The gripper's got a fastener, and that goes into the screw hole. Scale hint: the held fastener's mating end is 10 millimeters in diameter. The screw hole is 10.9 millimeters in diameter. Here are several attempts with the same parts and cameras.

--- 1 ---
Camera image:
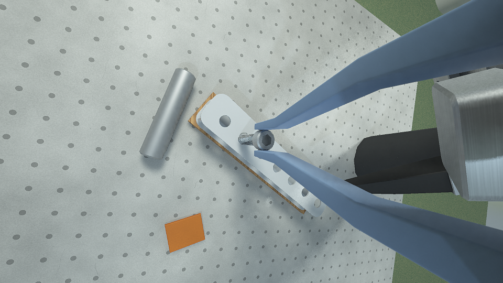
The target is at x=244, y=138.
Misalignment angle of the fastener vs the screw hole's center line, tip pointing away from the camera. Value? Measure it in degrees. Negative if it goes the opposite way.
-2

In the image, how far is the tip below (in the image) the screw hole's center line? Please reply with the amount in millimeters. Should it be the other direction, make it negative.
+1.1

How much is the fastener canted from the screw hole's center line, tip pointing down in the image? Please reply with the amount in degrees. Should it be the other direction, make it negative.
0

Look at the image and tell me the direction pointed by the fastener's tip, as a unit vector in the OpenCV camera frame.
[-0.46, -0.03, 0.89]

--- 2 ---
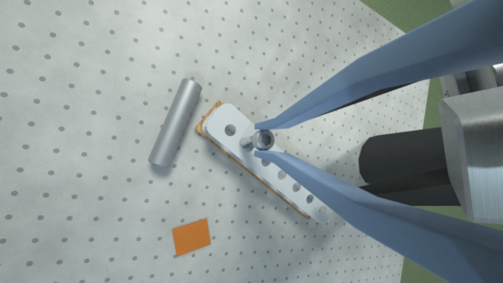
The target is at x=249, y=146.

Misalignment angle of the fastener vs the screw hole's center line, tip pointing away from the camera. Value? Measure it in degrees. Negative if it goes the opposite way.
-1

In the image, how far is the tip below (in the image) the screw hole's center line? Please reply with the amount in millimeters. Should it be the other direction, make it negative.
-2.5

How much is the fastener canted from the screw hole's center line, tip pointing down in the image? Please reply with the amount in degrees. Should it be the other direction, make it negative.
+6

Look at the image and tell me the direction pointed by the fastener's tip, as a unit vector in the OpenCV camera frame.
[-0.42, 0.07, 0.90]

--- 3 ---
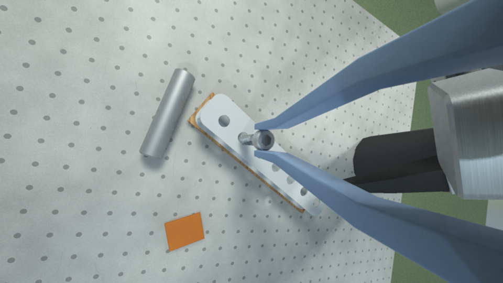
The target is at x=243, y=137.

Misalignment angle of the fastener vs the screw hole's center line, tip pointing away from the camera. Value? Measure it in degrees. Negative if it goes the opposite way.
0

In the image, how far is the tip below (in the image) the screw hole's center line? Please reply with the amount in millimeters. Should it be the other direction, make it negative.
+1.6

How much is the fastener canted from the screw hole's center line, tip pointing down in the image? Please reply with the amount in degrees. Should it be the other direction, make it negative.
0

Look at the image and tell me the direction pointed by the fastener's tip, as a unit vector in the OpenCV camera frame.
[-0.43, -0.02, 0.90]

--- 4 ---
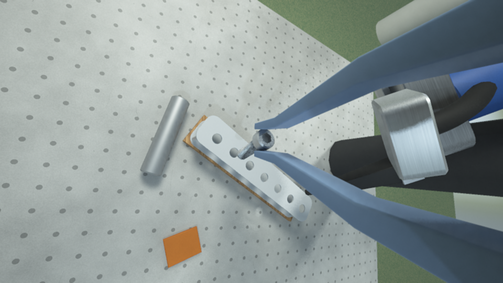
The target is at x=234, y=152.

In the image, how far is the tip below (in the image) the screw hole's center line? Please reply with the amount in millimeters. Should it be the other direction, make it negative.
+3.1

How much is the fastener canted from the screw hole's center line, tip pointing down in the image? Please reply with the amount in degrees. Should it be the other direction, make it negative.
+14

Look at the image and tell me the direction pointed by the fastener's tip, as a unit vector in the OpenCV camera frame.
[-0.48, 0.35, 0.80]

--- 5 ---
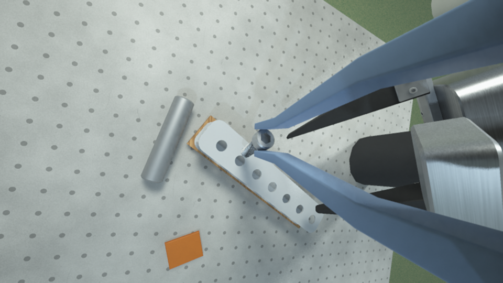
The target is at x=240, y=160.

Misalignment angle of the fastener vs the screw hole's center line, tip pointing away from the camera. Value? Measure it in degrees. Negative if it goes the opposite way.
+7

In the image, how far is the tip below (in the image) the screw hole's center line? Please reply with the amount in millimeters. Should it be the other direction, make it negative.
-8.8

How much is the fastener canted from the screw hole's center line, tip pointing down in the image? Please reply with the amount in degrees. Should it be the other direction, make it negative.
+18

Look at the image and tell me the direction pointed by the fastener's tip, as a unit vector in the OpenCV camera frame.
[-0.38, 0.30, 0.88]
